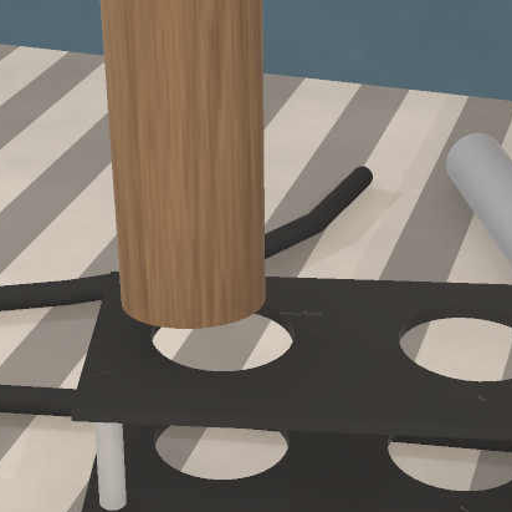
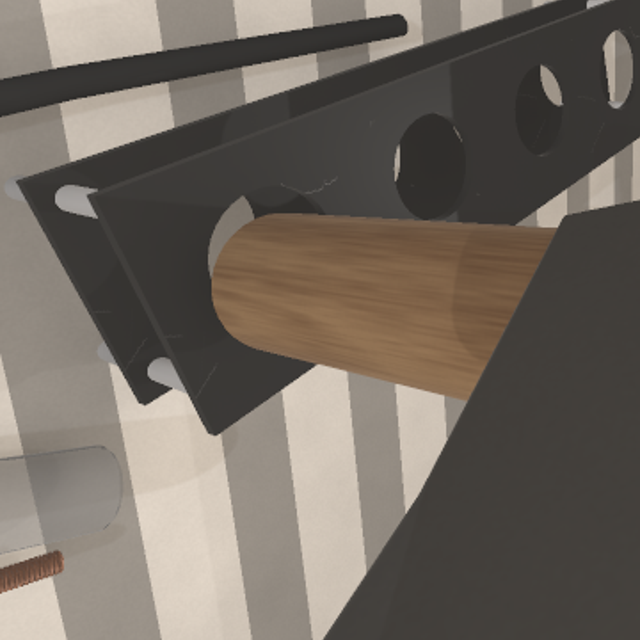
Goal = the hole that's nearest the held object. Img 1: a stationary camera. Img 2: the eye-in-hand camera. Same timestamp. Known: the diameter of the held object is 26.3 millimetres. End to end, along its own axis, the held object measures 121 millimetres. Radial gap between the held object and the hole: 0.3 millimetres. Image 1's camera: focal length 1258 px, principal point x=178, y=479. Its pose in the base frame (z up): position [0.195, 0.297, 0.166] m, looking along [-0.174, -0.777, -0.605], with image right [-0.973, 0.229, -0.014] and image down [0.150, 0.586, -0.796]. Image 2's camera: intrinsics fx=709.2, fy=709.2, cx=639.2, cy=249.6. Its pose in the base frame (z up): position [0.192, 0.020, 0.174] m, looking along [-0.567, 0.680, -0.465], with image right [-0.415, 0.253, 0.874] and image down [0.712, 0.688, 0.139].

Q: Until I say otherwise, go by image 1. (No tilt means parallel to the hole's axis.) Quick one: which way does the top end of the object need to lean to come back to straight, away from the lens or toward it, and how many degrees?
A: Toward the lens, 6°
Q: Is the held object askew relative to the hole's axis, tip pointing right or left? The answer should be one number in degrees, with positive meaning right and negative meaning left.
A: 2
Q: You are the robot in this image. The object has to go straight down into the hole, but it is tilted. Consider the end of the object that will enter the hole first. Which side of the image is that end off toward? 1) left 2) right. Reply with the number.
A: 2
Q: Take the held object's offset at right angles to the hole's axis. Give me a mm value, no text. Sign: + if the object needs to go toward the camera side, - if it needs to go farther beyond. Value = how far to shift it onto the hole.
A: -1.9
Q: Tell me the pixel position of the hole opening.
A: x=222, y=332
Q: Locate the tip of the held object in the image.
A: x=193, y=299
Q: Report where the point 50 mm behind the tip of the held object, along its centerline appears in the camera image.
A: x=182, y=13
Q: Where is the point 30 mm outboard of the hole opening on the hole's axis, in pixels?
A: x=223, y=183
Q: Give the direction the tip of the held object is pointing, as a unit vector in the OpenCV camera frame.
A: [0.04, 0.86, 0.51]
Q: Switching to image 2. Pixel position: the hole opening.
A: x=276, y=252
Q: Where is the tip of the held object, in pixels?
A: x=283, y=282
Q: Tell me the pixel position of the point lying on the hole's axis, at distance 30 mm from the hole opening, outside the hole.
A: x=382, y=276
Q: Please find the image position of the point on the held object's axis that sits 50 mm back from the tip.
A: x=470, y=309
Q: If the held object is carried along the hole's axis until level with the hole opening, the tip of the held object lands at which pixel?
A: x=257, y=275
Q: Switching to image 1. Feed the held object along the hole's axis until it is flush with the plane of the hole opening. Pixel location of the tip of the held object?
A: x=193, y=338
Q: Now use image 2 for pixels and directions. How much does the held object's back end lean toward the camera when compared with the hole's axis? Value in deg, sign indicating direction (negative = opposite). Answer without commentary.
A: 6
